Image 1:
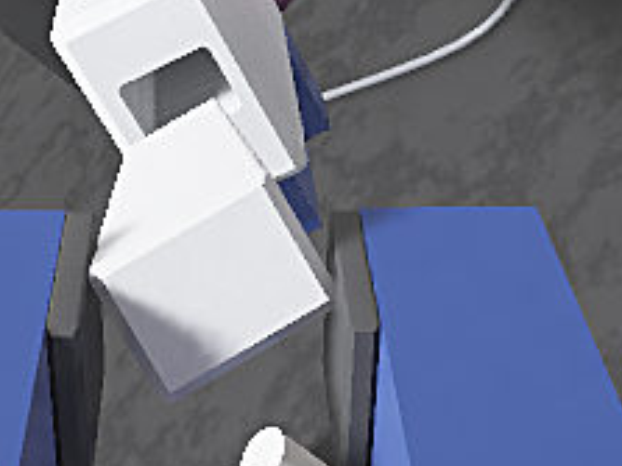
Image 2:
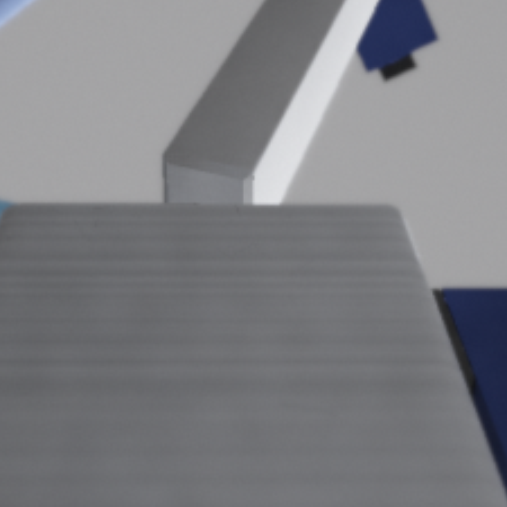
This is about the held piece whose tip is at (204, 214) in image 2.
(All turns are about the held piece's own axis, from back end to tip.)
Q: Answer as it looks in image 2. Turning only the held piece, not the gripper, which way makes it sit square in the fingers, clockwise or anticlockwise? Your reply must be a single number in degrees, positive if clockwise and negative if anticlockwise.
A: -30
